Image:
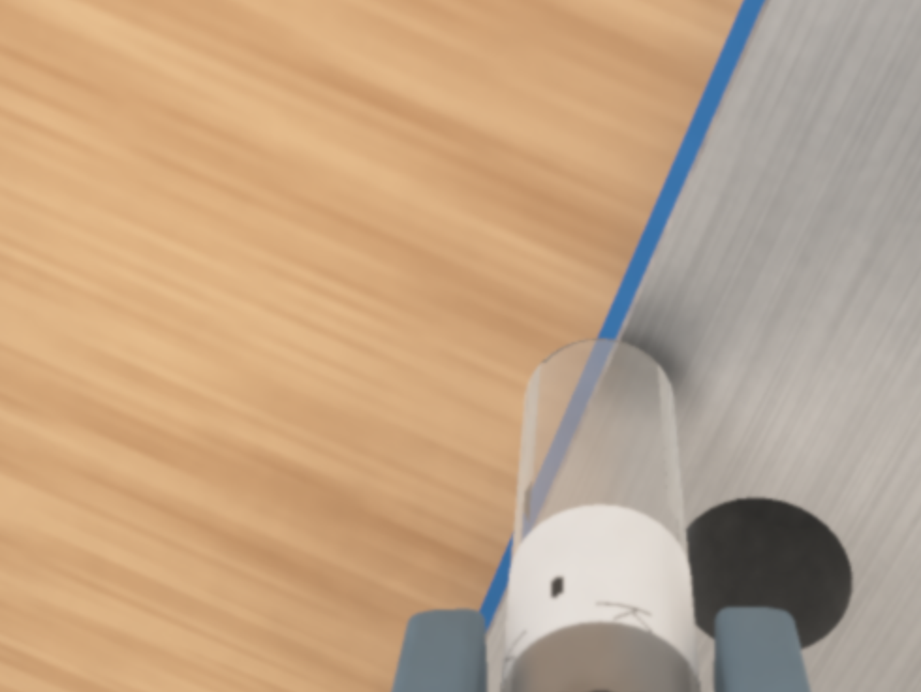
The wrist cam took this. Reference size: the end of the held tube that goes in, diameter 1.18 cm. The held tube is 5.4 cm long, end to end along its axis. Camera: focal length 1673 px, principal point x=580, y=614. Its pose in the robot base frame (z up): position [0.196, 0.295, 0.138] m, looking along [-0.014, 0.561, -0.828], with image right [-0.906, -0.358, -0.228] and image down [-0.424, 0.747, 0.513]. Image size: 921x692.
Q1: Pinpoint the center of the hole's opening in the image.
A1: x=761, y=578
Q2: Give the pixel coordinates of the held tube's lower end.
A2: x=598, y=402
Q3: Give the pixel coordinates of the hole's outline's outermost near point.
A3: x=793, y=504
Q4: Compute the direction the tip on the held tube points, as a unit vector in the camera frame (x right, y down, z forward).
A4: [0.01, -0.56, 0.83]
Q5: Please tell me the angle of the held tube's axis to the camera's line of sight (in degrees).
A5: 27
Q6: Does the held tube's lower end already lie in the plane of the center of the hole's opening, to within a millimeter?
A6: no
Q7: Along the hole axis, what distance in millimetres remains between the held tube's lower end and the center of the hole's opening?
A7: 5 mm
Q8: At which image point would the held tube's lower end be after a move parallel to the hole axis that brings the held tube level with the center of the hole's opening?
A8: x=613, y=374
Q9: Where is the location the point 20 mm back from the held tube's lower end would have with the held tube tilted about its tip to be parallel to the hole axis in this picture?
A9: x=535, y=521
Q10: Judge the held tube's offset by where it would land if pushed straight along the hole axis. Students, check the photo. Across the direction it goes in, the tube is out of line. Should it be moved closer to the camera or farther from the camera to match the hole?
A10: Farther
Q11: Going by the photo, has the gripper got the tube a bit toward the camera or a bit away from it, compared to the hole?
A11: A bit toward the camera, 13 mm.
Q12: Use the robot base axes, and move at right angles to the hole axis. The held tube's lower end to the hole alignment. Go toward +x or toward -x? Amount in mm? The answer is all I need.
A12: 19 mm -x
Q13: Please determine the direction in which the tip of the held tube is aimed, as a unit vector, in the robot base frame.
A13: [0.22, 0.05, -0.97]
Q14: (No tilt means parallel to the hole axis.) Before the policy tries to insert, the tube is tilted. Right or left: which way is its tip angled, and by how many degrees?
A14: Left, 13 degrees
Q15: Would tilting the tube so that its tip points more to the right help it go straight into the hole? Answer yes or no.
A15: yes
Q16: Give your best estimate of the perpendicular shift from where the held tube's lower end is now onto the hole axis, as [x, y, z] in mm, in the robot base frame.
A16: [-18.6, 11.4, 0.0]
